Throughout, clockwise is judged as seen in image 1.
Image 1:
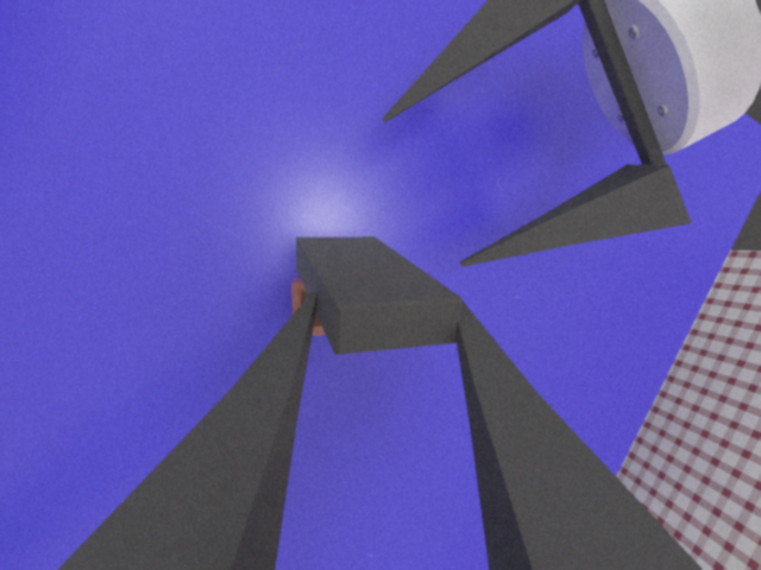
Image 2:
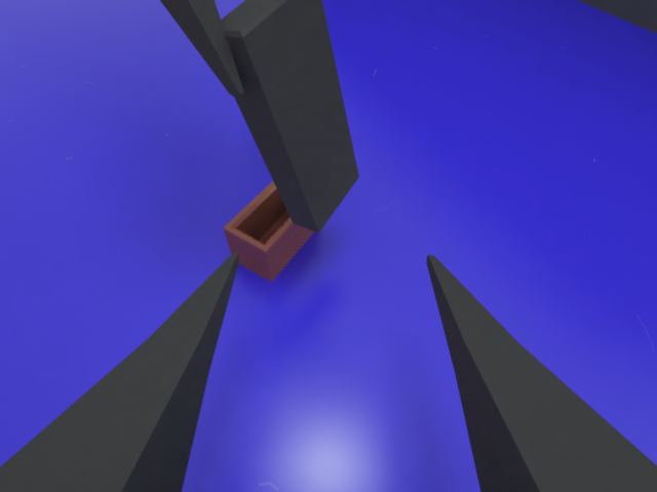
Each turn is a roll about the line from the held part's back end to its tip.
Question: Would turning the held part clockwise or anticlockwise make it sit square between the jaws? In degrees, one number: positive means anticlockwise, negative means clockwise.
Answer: 3
